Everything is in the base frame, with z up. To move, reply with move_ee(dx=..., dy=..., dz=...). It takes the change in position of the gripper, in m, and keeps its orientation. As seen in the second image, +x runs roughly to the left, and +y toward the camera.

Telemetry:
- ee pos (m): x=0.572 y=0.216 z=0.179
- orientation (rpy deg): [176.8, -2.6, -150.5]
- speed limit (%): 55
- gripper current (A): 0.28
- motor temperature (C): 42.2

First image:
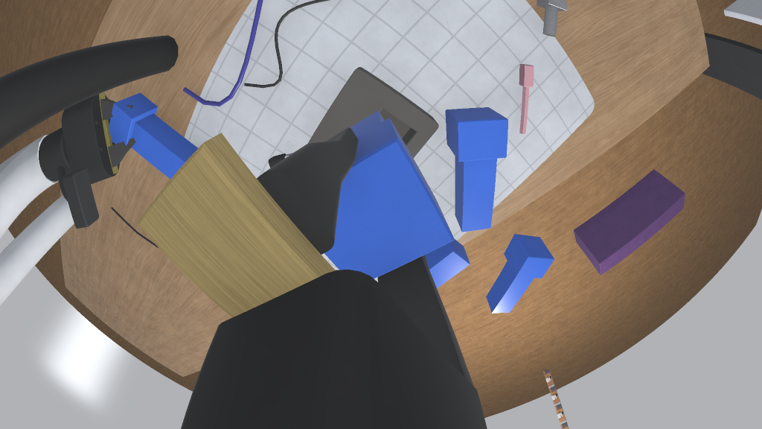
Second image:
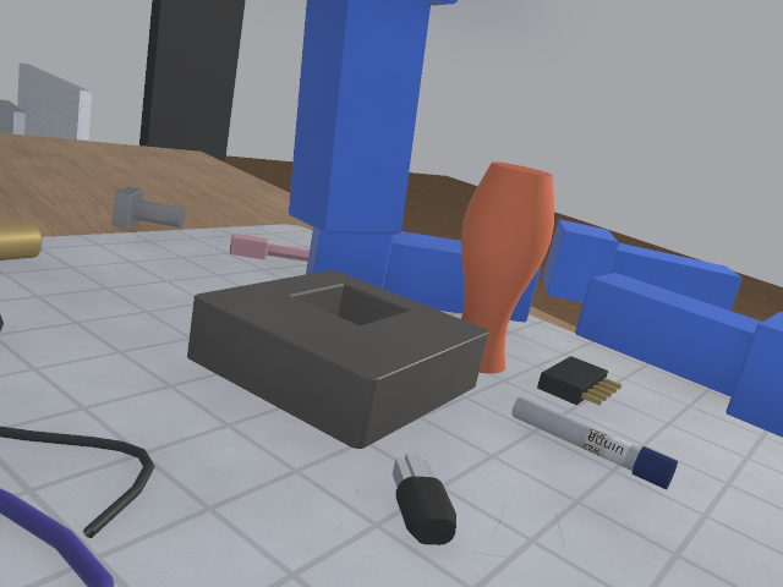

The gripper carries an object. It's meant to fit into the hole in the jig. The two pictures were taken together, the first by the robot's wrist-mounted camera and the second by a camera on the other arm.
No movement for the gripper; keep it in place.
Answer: move_ee(dx=0.000, dy=0.000, dz=0.000)
